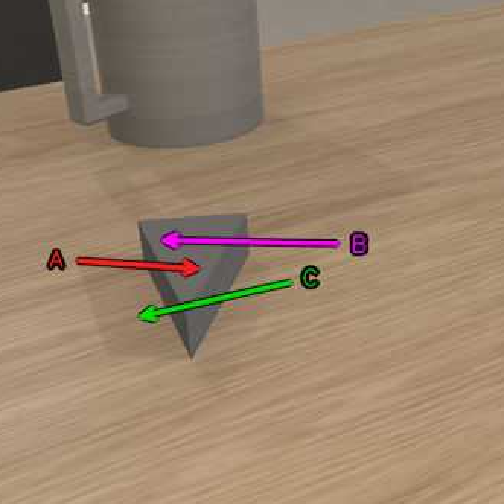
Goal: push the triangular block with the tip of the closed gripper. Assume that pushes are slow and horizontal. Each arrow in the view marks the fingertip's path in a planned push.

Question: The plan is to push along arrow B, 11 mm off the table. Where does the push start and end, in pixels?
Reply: From (336, 243) to (164, 240)

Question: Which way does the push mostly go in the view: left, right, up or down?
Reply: left

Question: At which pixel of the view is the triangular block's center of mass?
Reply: (192, 266)

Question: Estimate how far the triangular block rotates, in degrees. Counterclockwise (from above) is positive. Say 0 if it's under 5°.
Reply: 58
